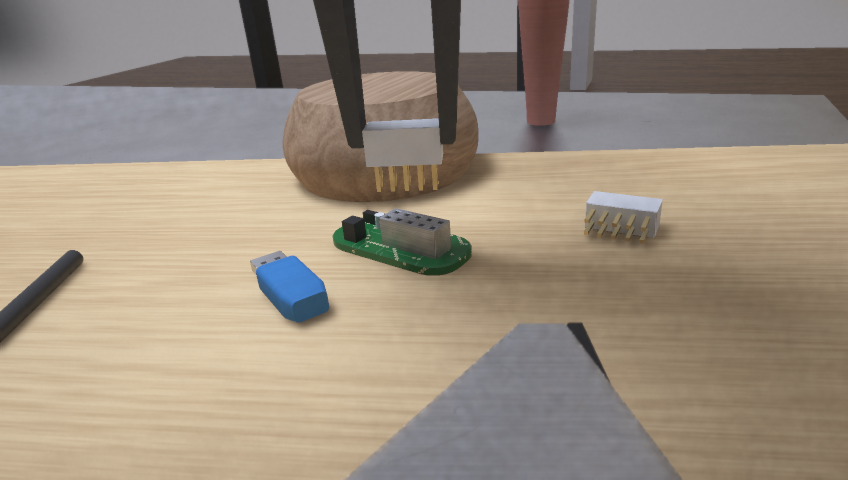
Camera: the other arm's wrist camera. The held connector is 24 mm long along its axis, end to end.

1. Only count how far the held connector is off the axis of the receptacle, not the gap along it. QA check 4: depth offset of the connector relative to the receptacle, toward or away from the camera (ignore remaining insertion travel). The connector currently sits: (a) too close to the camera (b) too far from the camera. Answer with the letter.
b

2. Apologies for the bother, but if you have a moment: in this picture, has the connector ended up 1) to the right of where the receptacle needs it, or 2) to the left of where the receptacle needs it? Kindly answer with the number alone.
2

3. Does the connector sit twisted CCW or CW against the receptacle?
It sits twisted 31° CCW.

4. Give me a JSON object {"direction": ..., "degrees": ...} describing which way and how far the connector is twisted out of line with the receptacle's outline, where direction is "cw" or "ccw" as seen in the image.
{"direction": "ccw", "degrees": 31}

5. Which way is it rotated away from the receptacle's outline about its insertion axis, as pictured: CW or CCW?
CCW
